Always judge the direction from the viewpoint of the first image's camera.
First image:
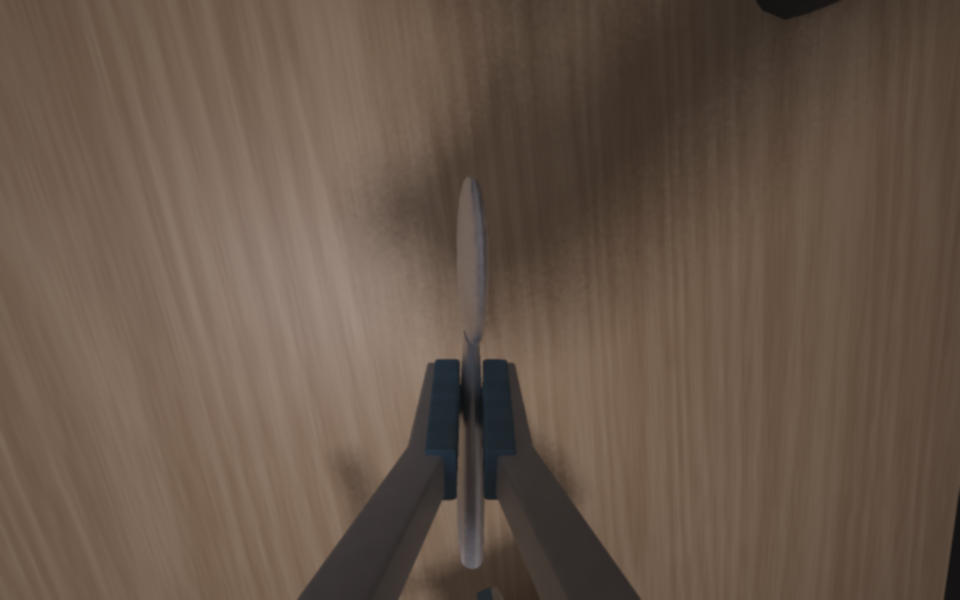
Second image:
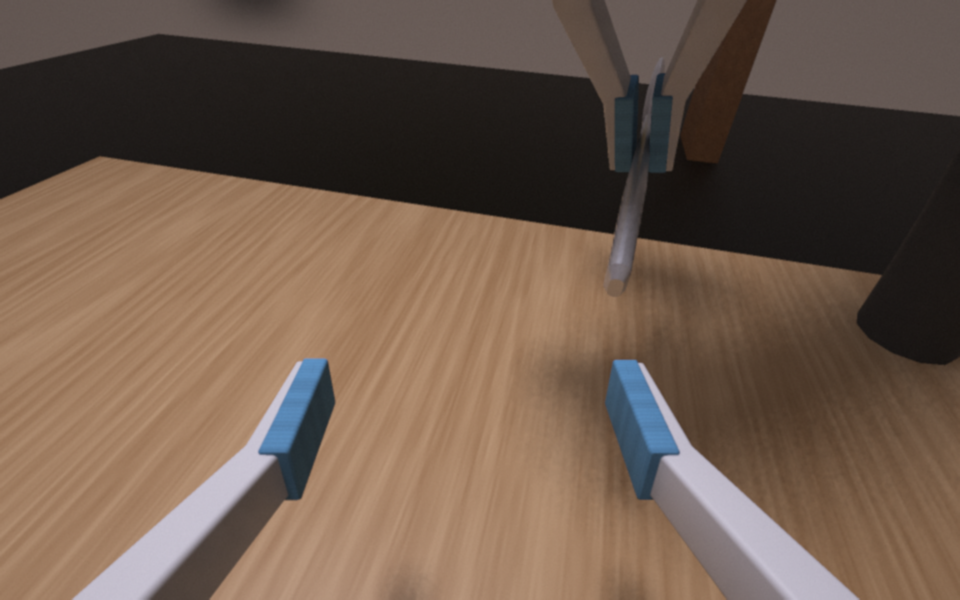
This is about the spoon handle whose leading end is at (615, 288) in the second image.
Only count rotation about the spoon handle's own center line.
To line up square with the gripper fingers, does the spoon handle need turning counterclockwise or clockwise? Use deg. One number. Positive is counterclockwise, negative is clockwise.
-10

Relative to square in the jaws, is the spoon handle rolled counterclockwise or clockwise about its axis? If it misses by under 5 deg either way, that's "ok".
Counterclockwise
